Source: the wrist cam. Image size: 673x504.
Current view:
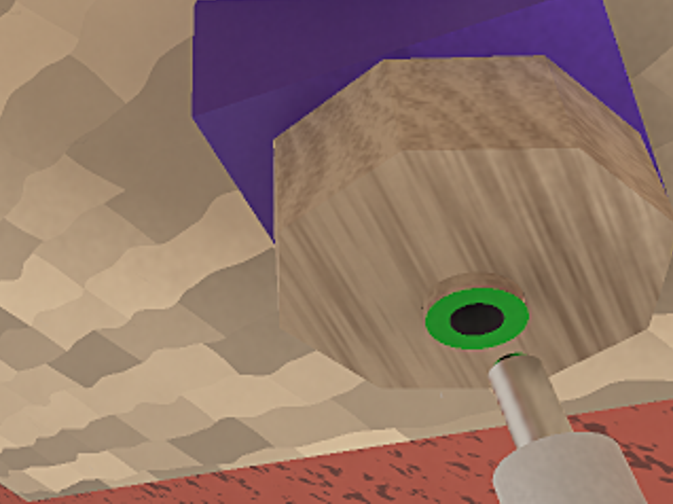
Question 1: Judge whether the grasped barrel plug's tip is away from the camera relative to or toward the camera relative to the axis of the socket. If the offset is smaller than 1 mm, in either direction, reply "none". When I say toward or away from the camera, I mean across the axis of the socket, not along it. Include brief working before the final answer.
Tip at (512, 364), socket at (476, 319)
Gap along the axis ≈ 6.8 mm
Pushed straight in, it lands at (497, 307)
Its miss has a component of 8.5 px toward the camera
Scale that way ≈ 5.79 px/mm
Offset = 8.5 / 5.79 = 1.5 mm
Answer: toward
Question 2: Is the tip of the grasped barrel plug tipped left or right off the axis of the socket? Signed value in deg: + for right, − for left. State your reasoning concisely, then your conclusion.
Tip at (512, 364)
10 mm back along its center line: (552, 457)
If it were straight, that would be at (535, 458)
The difference has a component of 16.5 px right
At about 11.23 px/mm, that's 16.5 / 11.23 = 1.5 mm
Its rear end leans asin(1.5 / 10) = 9° that way, so its tip points left
Answer: -9
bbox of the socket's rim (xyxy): [449, 302, 504, 335]
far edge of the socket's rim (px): (480, 334)
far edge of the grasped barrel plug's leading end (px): (514, 374)
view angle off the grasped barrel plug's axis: 60°
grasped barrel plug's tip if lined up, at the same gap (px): (489, 375)
